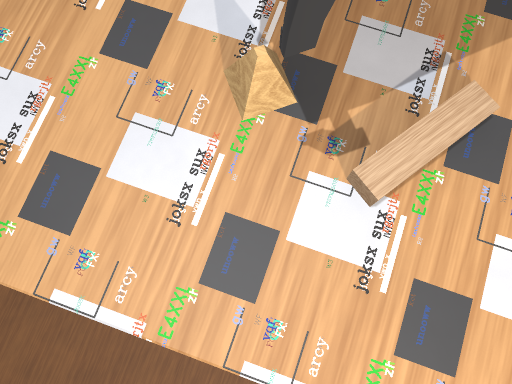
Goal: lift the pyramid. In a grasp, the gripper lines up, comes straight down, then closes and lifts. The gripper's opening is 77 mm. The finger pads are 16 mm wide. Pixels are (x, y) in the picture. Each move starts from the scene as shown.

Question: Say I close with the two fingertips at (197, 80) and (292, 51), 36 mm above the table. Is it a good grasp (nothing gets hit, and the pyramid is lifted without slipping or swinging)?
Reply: Yes

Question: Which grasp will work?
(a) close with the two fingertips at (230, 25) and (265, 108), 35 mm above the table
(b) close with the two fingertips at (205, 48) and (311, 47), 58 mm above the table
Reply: (a)

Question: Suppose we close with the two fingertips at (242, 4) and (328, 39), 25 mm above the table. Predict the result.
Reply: The fingers miss it, and close on air.

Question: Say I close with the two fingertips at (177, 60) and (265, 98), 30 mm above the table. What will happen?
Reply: A finger catches its edge, and pushes it aside.

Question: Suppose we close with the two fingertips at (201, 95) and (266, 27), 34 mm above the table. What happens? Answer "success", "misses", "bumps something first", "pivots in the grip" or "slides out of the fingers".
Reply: slides out of the fingers

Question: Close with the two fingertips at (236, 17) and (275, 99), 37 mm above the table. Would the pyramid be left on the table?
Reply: No

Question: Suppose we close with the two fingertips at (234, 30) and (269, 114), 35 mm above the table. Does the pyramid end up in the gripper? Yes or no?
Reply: Yes

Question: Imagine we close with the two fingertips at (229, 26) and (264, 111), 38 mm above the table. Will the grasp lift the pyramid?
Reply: Yes.
